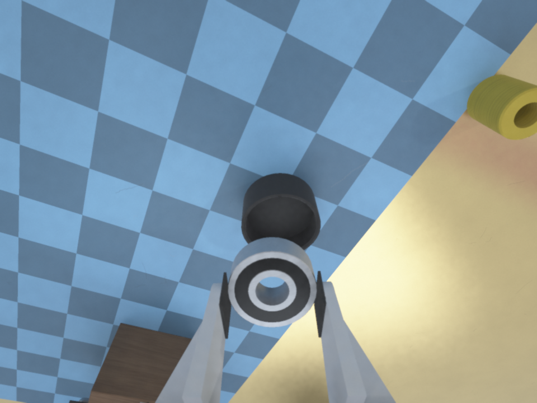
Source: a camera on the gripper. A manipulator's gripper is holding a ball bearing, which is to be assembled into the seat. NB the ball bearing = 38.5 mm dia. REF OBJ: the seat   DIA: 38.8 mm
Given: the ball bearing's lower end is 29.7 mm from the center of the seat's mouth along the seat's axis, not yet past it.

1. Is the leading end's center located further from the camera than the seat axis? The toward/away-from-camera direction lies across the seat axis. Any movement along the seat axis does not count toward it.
Yes
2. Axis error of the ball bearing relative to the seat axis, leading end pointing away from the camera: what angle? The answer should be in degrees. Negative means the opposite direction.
15
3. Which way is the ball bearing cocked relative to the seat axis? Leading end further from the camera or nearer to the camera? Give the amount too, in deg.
15° further
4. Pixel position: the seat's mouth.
(281, 227)
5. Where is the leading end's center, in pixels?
(272, 274)
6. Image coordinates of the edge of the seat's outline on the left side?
(245, 229)
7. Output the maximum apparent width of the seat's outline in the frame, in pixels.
71
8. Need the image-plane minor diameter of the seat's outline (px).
56
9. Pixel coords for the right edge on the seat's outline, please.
(316, 225)
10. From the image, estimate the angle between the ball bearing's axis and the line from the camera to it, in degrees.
33
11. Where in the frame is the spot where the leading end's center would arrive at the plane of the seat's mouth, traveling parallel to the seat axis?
(270, 233)
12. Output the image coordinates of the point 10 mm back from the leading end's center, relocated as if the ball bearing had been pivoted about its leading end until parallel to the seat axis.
(272, 291)
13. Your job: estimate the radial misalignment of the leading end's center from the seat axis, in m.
0.0070
